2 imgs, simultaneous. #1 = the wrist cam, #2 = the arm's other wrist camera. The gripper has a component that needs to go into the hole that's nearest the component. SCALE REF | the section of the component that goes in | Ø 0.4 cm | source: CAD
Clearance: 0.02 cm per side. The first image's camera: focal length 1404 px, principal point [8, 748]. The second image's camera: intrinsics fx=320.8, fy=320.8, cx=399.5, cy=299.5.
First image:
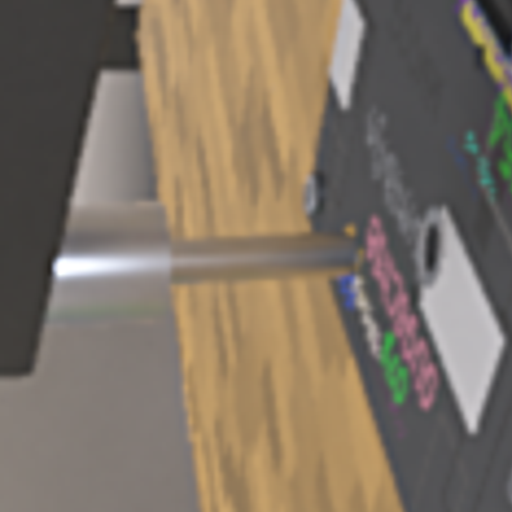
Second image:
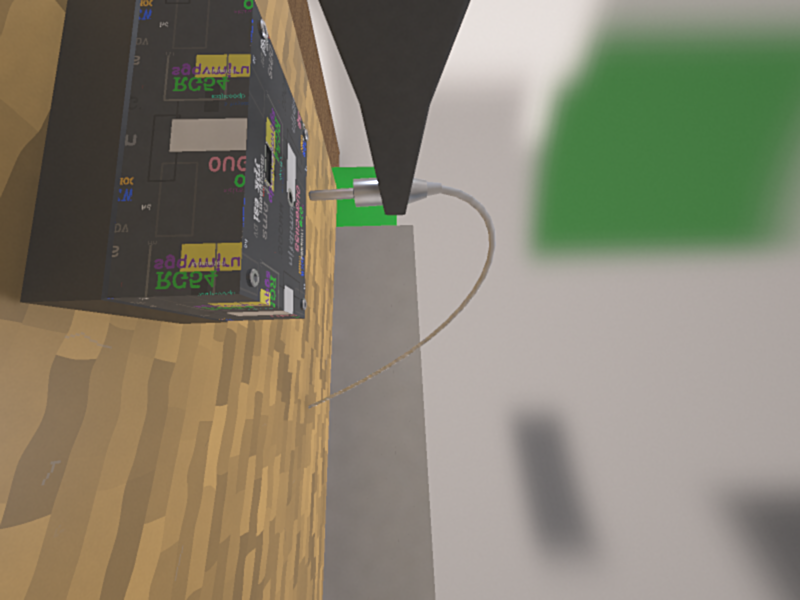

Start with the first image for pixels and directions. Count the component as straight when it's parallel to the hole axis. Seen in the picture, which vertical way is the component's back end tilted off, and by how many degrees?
Down, 2°
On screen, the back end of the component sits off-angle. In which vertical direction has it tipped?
Down
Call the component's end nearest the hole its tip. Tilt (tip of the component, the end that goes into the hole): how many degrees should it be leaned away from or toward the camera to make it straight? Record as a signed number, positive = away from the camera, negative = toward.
-2°
